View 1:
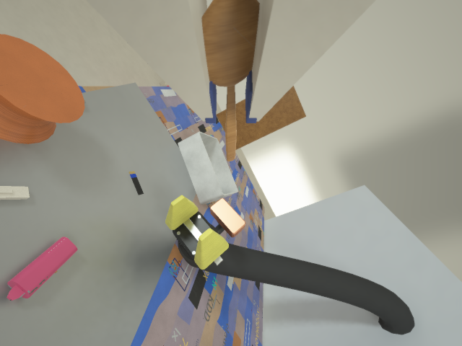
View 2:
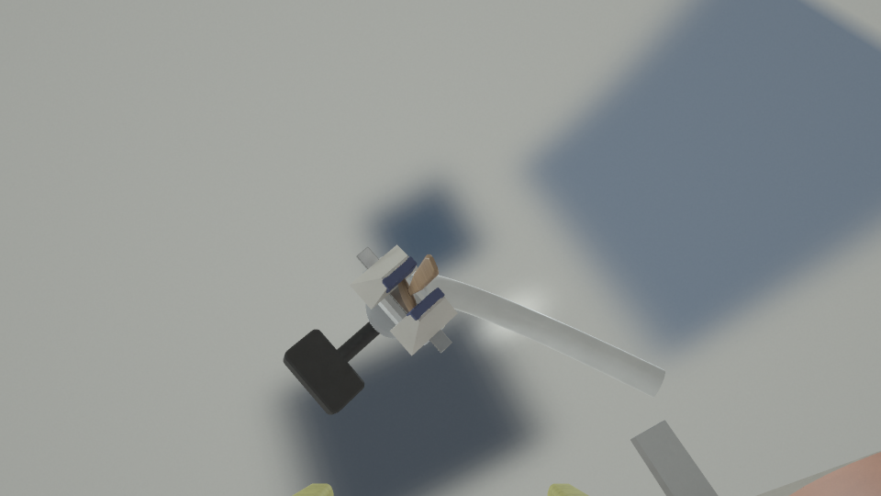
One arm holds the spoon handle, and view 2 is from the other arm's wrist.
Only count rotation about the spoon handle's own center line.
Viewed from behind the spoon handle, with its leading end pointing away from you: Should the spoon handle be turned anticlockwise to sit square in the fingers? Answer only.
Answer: no
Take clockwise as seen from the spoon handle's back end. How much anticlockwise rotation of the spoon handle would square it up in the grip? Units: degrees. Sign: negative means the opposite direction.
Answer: -18.3
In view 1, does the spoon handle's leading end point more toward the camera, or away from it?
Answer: away
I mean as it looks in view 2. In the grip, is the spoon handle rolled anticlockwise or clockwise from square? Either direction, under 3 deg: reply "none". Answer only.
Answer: clockwise
